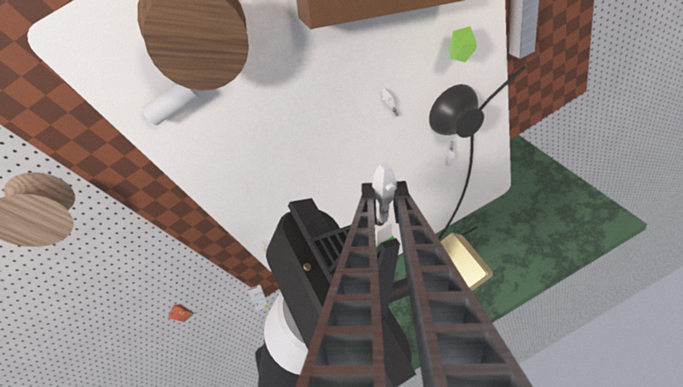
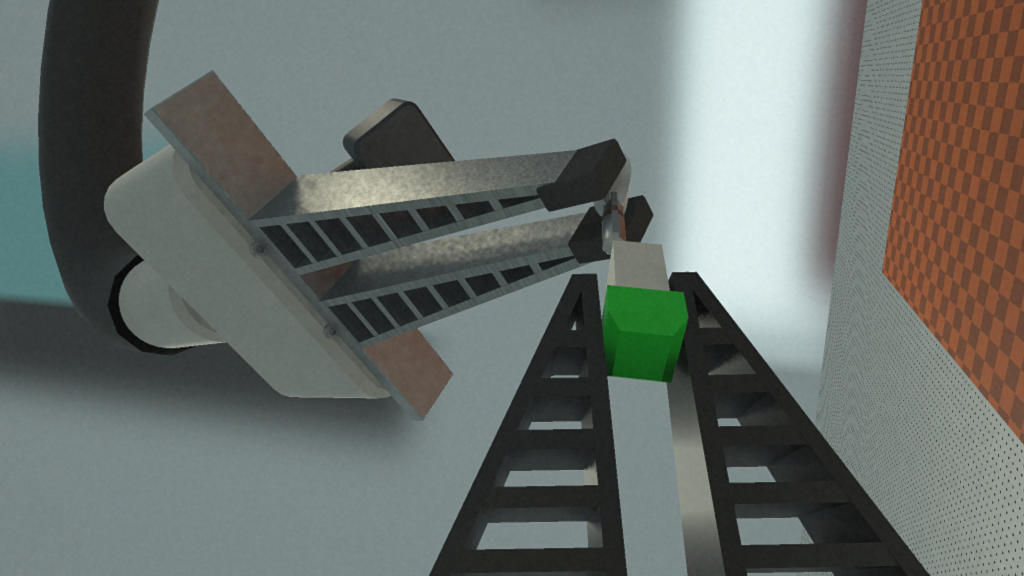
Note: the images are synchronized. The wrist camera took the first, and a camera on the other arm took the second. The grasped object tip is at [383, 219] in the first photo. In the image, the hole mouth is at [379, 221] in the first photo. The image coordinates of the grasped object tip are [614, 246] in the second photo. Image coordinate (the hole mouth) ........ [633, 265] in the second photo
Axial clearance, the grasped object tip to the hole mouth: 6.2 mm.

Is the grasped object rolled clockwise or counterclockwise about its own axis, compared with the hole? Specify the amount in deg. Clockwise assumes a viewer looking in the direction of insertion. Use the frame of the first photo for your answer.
Clockwise, 2°
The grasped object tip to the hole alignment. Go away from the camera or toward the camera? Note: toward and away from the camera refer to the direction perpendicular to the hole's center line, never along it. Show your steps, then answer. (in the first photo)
The first photo: tip at [383, 219], hole at [379, 221]
The second photo: tip at [614, 246], hole at [633, 265]
Let g be the gap along the axis, d the offset away from the first photo's camera, and s the offset to the right in the first photo
s ≈ 1.8 mm
In the first photo it looks 1.1 mm out along the axis: 0.53 g + 0.85 d - 0.01 s = 1.1
In the second photo it looks -3.1 mm across the axis (right is positive): 0.92 d - 0.38 s = -3.1
Solving: g = 6.3 mm, d = -2.6 mm
=> Away
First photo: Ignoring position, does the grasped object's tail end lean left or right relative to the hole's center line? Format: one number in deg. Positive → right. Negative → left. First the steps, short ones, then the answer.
Tip at [383, 219]
30 mm back along its center line: [384, 180]
If it were straight, that would be at [383, 181]
The difference has a component of 1.4 px right
At about 2.37 px/mm, that's 1.4 / 2.37 = 0.6 mm
Its tail end leans asin(0.6 / 30) = 1° that way, so its tip points left
=> +1
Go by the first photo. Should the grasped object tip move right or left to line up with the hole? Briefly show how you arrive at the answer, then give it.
Tip at [383, 219], hole at [379, 221]
Gap along the axis ≈ 6.2 mm
Pushed straight in, it lands at [383, 226]
Its miss has a component of 3.5 px right
Scale that way ≈ 1.98 px/mm
Offset = 3.5 / 1.98 = 1.8 mm
=> Left
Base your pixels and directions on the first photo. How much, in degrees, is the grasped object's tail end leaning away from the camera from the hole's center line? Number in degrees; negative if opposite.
+1
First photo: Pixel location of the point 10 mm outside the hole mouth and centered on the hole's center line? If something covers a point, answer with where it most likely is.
[379, 210]
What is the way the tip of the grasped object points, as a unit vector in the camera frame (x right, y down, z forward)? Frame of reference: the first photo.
[0.08, 0.60, 0.80]
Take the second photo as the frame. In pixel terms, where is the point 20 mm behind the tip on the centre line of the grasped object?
[612, 194]
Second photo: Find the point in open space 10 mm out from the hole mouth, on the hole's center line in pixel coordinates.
[630, 237]
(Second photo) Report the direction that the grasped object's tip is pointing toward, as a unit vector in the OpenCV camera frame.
[-0.11, 0.59, -0.80]
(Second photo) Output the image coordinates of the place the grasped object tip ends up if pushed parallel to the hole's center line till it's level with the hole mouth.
[615, 264]
